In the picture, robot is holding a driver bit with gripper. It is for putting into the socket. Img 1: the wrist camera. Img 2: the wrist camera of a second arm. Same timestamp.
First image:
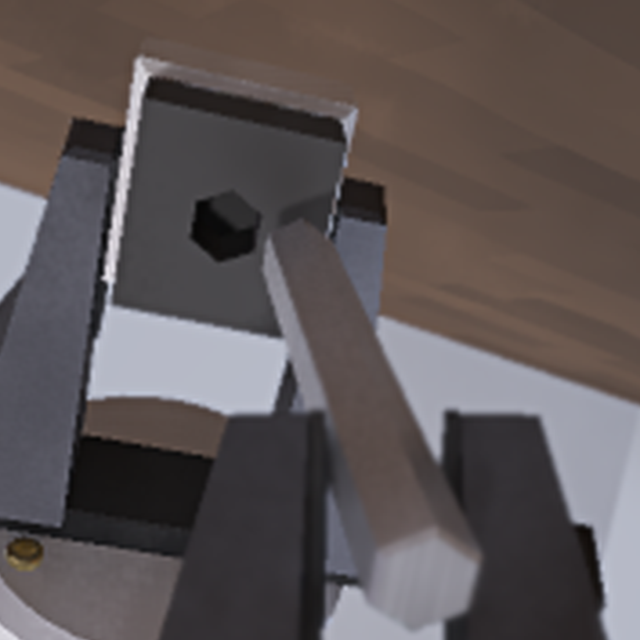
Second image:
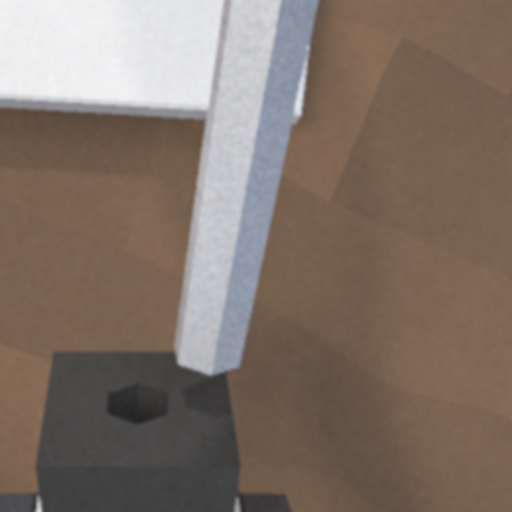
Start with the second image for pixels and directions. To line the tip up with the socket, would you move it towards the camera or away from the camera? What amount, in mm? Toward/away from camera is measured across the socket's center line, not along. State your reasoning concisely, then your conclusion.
The second image: tip at (205, 359), socket at (138, 403)
The first image: tip at (296, 253), socket at (225, 227)
Let g be the gap along the axis, d the offset away from the second image's camera, and s the offset to the right in the second image
s ≈ 7.1 mm
In the second image it looks 4.5 mm out along the axis: 0.82 g + 0.57 d - 0.03 s = 4.5
In the first image it looks 2.0 mm out along the axis: 0.3 g - 0.94 d + 0.17 s = 2.0
Solving: g = 5.2 mm, d = 0.8 mm
Answer: towards, 0.8 mm
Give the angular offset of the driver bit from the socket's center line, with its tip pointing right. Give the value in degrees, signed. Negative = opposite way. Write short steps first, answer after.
Tip at (205, 359)
20 mm back along its center line: (242, 152)
If it were straight, that would be at (221, 153)
The difference has a component of 21.4 px right
At about 11.79 px/mm, that's 21.4 / 11.79 = 1.8 mm
Its rear end leans asin(1.8 / 20) = 5° that way, so its tip points left
Answer: -5
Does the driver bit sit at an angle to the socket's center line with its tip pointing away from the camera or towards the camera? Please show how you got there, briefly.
Tip at (205, 359)
20 mm back along its center line: (242, 152)
If it were straight, that would be at (221, 153)
The difference has a component of 2.3 px away from the camera
At about 4.0 px/mm, that's 2.3 / 4.0 = 0.6 mm
Its rear end leans asin(0.6 / 20) = 2° that way, so its tip points towards the camera
Answer: towards
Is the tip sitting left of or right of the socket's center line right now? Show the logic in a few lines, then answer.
Tip at (205, 359), socket at (138, 403)
Gap along the axis ≈ 5.2 mm
Pushed straight in, it lands at (202, 401)
Its miss has a component of 64.3 px right
Scale that way ≈ 9.11 px/mm
Offset = 64.3 / 9.11 = 7.1 mm
Answer: right
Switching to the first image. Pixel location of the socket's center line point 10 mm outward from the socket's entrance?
(224, 259)
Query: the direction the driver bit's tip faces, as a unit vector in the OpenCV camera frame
[-0.17, -0.49, 0.86]
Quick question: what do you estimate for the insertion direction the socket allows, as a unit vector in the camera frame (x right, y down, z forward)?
[-0.07, -0.50, 0.87]
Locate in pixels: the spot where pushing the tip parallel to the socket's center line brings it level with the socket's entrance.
(295, 237)
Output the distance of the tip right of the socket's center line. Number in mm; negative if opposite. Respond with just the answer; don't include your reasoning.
+7.0
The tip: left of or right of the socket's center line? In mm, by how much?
right, 7.0 mm
